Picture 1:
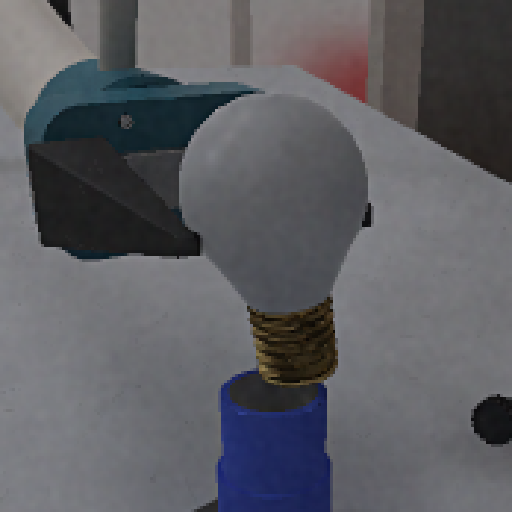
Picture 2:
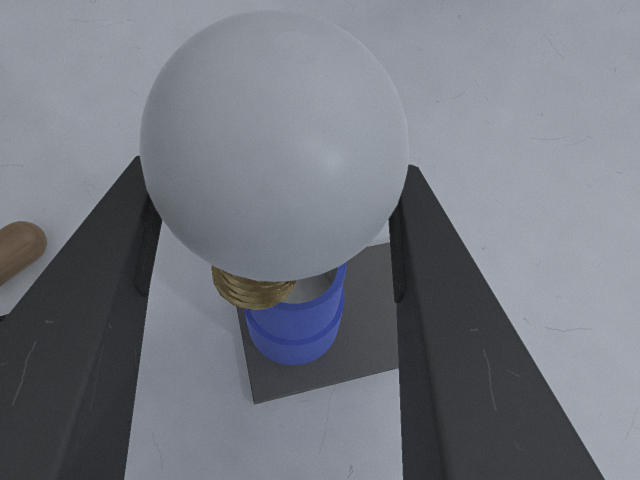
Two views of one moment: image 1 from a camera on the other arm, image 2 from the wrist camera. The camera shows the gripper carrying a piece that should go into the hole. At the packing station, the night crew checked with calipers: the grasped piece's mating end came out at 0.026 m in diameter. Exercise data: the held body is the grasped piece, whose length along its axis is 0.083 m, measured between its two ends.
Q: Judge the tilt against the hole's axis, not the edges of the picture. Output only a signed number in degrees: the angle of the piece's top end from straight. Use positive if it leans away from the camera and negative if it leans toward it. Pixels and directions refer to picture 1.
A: -4.2
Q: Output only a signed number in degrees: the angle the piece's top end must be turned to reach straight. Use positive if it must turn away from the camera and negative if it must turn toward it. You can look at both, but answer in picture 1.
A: 4.2
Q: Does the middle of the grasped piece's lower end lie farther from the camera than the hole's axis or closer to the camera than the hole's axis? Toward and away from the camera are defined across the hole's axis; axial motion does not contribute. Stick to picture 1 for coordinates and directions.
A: Farther
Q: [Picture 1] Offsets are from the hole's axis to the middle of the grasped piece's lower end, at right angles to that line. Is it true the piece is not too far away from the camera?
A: No
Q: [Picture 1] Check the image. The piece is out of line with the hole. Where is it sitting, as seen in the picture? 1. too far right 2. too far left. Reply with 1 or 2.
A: 1
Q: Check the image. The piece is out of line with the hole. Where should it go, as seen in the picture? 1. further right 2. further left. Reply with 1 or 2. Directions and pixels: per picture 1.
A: 2
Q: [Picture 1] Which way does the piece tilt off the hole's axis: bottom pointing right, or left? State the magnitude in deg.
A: Right, 7.1°
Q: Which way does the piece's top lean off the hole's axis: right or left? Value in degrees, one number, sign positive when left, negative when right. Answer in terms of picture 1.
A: 7.1
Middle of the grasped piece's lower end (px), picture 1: (299, 368)
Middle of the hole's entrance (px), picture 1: (273, 390)
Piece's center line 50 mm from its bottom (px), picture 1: (277, 216)
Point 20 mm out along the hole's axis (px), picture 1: (272, 330)
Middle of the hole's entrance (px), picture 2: (294, 262)
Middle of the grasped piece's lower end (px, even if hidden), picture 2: (254, 271)
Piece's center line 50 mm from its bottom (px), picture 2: (273, 173)
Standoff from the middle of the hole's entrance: 3 mm
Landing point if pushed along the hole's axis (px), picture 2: (255, 275)
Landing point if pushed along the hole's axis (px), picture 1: (299, 375)
